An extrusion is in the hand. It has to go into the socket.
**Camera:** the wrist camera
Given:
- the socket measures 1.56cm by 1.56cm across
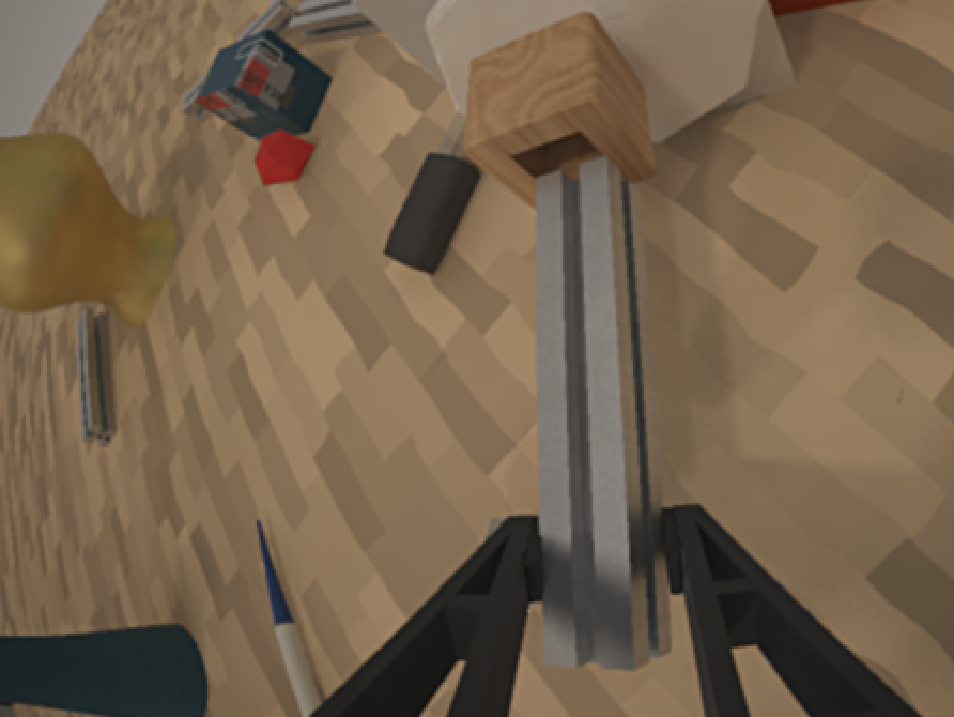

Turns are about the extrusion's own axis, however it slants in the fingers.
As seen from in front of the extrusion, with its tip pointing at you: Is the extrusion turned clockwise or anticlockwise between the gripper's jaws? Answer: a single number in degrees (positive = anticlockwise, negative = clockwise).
-23.7
